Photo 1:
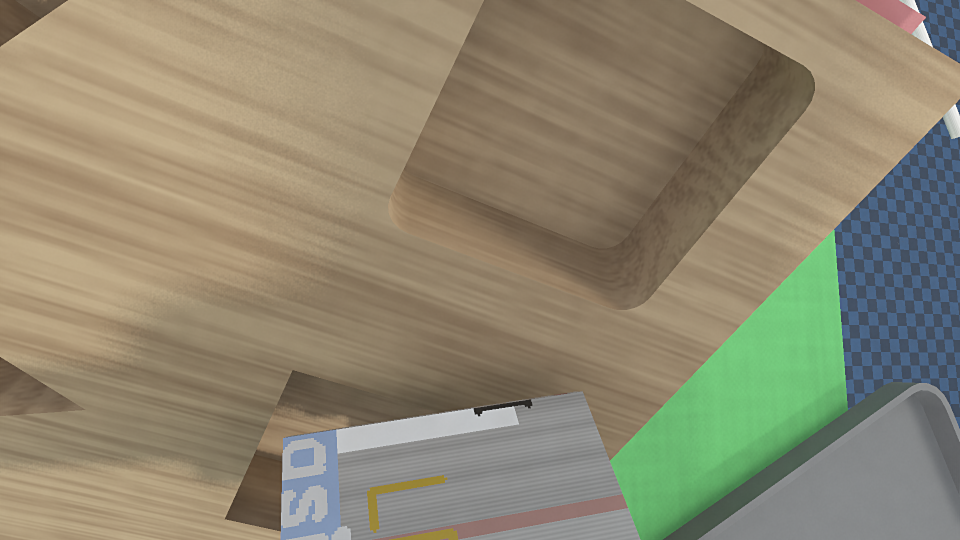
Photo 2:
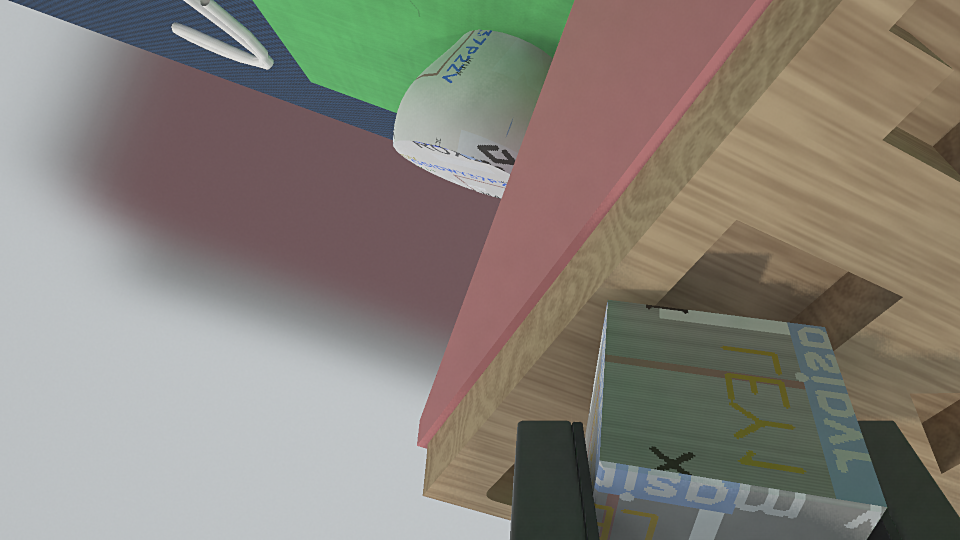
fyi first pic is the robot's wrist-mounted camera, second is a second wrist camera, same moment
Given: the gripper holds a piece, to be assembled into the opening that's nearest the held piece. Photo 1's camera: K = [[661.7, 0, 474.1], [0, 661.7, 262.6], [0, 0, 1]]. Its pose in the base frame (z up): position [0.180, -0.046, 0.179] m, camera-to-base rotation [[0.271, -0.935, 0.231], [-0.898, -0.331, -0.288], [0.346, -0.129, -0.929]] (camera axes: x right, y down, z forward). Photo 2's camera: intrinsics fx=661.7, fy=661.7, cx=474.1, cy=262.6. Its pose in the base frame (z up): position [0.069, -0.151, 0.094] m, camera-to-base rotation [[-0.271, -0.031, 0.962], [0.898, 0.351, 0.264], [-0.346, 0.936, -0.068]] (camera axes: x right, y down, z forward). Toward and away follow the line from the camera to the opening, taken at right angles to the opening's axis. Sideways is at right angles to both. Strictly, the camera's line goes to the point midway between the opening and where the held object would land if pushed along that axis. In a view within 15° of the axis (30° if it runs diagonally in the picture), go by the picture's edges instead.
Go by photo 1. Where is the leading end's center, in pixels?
(441, 488)
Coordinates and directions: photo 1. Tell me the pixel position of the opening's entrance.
(376, 482)
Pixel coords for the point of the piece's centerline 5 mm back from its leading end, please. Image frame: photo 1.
(447, 524)
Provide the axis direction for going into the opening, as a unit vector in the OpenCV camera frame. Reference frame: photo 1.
[-0.03, -0.60, 0.80]
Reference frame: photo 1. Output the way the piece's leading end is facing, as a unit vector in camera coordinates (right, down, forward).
[-0.19, -0.65, 0.73]
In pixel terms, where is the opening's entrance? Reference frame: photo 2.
(748, 327)
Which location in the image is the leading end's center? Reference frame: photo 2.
(692, 383)
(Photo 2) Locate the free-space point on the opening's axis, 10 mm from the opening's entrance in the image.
(765, 370)
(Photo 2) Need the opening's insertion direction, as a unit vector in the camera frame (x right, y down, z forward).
[0.03, -0.65, 0.76]
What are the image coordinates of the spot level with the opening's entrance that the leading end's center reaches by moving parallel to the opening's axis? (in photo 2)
(684, 355)
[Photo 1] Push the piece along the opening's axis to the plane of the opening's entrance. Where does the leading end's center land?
(441, 446)
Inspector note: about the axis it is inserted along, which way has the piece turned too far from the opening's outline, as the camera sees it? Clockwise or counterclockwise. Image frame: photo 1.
counterclockwise
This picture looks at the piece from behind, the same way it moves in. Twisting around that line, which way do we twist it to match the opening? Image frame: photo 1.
Clockwise.
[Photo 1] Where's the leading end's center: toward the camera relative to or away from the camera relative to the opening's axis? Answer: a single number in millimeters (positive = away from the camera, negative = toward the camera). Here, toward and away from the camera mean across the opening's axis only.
-8.9
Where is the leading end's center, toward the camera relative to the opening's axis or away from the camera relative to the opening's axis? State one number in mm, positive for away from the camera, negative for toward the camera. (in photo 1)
-8.9
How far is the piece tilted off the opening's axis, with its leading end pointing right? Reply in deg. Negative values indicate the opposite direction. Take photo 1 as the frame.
-10
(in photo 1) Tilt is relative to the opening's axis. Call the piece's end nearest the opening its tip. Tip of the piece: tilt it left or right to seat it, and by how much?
Right by 10°
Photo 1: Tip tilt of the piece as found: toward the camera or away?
As found, the tip is tilted 4° toward the camera.
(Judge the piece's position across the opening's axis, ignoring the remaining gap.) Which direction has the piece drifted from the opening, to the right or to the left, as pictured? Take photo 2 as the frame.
It has drifted to the left.
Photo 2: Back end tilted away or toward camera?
toward
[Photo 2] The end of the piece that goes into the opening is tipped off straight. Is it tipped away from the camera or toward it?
away
